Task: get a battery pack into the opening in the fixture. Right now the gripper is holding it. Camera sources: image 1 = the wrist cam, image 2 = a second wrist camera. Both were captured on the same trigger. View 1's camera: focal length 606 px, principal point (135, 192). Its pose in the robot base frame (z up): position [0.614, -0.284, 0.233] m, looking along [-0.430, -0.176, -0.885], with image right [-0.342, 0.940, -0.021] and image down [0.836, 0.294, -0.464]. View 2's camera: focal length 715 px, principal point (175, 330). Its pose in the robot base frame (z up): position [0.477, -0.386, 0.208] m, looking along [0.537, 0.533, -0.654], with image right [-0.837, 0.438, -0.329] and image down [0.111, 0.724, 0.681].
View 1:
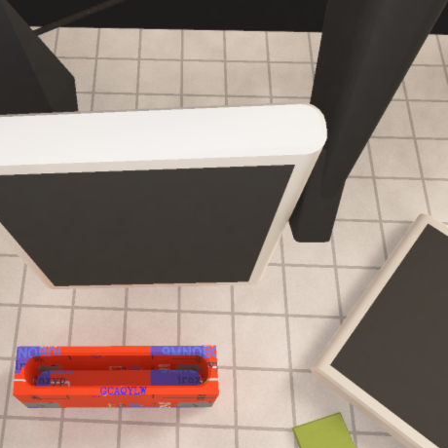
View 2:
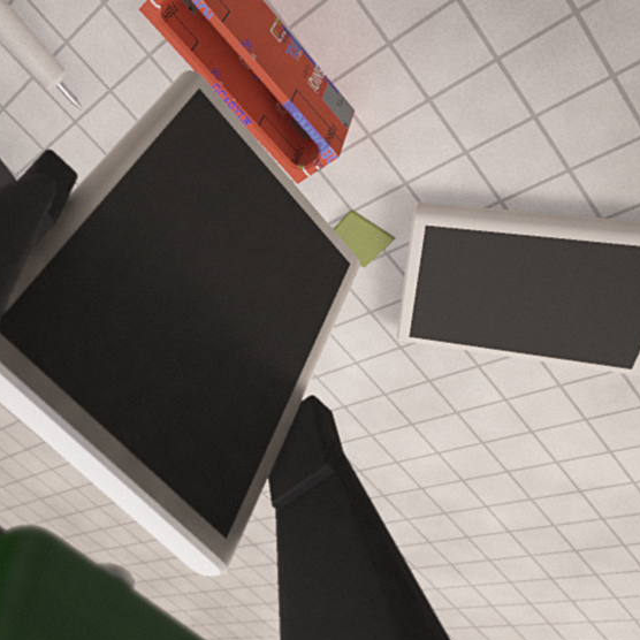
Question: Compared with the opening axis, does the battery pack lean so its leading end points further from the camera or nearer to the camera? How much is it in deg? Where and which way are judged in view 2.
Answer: nearer, 4 degrees
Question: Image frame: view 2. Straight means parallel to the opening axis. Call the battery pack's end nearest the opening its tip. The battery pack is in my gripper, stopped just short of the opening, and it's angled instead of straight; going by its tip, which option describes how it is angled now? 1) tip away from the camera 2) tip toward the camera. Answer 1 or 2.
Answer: 2
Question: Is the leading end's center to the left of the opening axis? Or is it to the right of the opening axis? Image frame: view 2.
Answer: right
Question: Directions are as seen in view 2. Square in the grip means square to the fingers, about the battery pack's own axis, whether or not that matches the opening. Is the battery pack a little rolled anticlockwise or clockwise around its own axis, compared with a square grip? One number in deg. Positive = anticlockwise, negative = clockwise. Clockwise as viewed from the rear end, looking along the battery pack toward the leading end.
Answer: 0
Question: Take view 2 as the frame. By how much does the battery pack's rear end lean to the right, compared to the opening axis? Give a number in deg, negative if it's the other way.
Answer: -5
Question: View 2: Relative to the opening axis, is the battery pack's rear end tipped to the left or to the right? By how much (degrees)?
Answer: left, 5 degrees
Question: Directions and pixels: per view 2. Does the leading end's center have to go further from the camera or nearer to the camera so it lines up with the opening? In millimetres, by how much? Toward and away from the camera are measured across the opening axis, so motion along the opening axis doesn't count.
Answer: further, 12.5 mm
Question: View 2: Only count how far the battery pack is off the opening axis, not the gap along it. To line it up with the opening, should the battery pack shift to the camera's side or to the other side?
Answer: the other side
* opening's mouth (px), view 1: (115, 369)
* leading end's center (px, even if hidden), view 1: (151, 272)
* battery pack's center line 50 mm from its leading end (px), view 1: (140, 218)
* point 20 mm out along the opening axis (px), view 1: (113, 358)
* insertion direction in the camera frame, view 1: [0.02, 0.46, 0.89]
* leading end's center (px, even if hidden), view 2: (271, 177)
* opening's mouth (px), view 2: (241, 85)
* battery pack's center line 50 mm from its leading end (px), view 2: (191, 304)
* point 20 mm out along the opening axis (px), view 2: (223, 115)
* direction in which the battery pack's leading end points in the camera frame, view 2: [0.43, -0.67, 0.60]
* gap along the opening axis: 54.6 mm
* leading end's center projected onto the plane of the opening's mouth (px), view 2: (314, 81)
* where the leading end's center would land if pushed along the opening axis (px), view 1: (150, 320)
